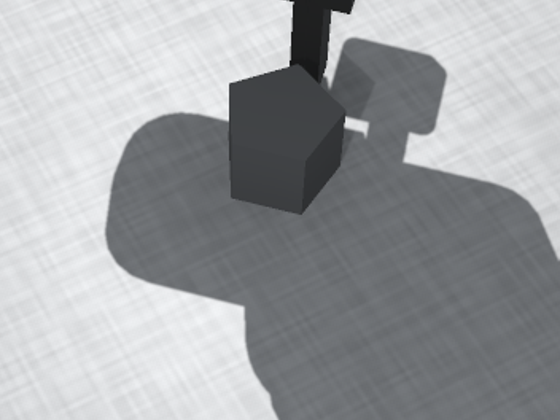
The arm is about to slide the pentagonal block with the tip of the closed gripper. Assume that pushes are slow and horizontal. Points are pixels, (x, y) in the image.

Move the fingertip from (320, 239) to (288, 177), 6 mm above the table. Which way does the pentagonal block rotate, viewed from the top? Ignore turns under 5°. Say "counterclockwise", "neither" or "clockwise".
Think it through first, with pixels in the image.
In the image, it goes mostly up.
The center of mass is at (280, 140). Projected to the push's height, it's at (279, 158).
The push's line passes through the center of mass.
Pushing up, through the center of mass, slides it with almost no turn.
Answer: neither
